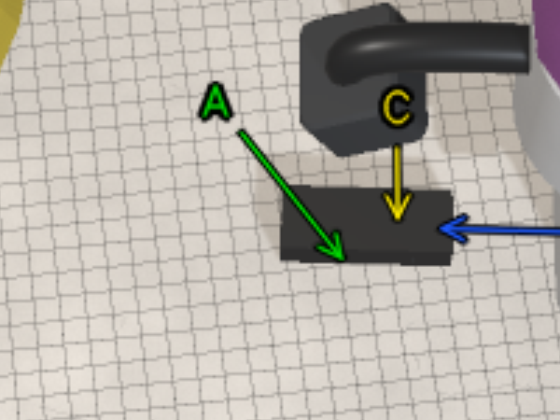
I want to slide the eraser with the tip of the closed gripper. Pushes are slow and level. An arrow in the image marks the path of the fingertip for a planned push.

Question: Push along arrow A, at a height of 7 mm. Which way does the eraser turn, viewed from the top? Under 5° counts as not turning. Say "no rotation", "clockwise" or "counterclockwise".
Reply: counterclockwise
